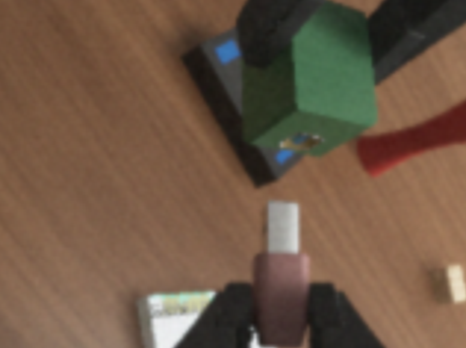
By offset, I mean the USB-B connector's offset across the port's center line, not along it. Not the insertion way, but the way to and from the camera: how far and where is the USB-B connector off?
6.3 mm too close to the camera
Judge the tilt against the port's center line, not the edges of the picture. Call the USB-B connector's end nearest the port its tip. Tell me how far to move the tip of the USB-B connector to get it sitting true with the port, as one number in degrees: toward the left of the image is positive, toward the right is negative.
4°
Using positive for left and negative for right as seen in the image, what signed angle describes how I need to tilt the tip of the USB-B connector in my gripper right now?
4°
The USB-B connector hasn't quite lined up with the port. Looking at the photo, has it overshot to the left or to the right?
It has overshot to the left.
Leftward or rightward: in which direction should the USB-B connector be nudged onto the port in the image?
Rightward
